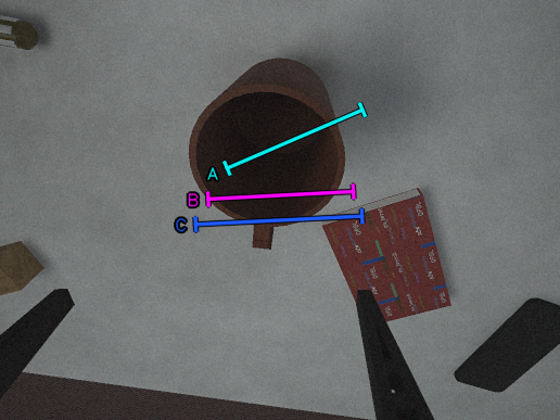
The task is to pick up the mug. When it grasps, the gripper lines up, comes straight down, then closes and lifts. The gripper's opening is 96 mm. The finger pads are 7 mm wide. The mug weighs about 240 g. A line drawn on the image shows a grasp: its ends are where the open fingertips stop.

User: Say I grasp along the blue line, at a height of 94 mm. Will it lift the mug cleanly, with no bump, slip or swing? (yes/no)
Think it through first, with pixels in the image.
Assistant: Open fingertips: (195, 224) and (362, 216)
Way in: clear.
The fingers overlap it by 6 mm from their tips.
They only catch its edge, so the first finger pushes it aside.
Answer: no
